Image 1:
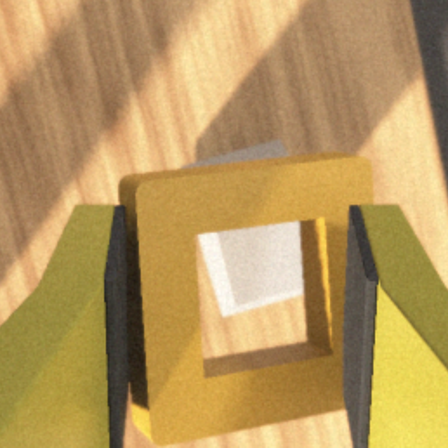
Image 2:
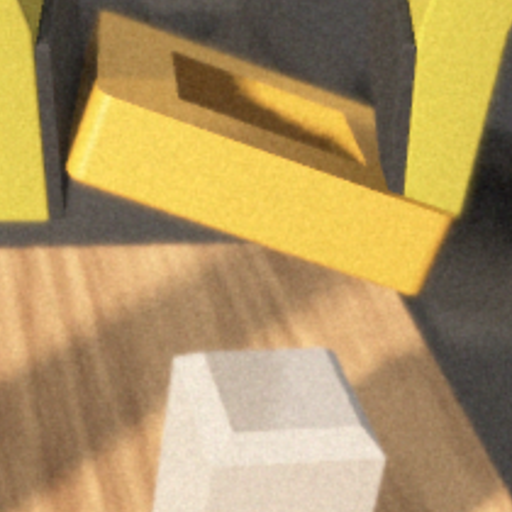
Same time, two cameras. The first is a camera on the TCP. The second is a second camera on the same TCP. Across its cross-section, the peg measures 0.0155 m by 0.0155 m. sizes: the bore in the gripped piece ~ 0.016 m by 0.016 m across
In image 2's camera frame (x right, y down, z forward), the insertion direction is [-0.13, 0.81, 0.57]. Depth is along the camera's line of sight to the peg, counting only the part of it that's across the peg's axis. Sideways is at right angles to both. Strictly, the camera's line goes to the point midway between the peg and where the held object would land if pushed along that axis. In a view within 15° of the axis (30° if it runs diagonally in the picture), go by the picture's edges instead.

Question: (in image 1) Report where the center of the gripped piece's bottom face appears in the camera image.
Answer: (241, 284)
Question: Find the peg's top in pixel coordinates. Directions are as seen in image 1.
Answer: (267, 257)
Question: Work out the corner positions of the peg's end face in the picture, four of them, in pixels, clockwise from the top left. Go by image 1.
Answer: (216, 230), (299, 207), (317, 283), (235, 306)
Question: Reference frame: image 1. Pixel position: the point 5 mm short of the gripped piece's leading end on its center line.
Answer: (258, 293)
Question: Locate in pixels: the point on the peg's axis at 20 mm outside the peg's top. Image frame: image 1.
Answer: (297, 327)
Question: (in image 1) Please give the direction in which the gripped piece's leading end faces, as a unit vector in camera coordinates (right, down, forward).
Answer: [-0.36, 0.01, 0.93]
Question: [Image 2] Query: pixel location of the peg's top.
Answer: (280, 388)
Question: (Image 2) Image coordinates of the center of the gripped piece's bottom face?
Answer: (234, 182)
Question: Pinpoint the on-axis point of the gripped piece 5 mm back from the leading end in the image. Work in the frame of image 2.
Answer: (256, 128)
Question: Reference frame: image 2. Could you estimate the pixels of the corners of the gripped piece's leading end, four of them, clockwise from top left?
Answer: (74, 80), (368, 185), (421, 301), (65, 178)
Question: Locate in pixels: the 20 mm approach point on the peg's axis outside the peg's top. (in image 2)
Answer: (316, 193)
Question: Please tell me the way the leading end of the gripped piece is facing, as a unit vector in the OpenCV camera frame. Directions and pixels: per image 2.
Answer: [-0.36, 0.87, 0.35]
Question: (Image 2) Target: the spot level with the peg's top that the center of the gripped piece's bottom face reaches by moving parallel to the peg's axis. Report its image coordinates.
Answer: (209, 350)
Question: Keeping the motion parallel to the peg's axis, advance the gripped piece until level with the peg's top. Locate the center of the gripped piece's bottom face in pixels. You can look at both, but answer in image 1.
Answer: (220, 227)
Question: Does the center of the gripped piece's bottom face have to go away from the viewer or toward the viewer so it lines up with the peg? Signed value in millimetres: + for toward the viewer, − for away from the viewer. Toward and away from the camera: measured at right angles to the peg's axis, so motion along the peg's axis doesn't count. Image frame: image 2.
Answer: 3.9
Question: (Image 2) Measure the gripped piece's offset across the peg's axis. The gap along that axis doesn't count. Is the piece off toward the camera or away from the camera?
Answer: away from the camera
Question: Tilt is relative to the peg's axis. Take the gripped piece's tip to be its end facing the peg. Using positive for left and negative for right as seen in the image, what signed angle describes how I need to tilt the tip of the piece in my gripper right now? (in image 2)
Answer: -12°
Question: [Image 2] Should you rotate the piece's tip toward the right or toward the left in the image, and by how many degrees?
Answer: Toward the right, 12°
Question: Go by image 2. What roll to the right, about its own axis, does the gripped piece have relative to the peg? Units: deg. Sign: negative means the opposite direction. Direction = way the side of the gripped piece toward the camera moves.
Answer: -13
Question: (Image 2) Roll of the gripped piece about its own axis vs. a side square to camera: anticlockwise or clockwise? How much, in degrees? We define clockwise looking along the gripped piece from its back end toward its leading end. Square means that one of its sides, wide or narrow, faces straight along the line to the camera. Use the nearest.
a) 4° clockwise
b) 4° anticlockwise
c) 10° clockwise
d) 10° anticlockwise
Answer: d
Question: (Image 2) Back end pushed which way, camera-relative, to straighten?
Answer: Toward the camera.
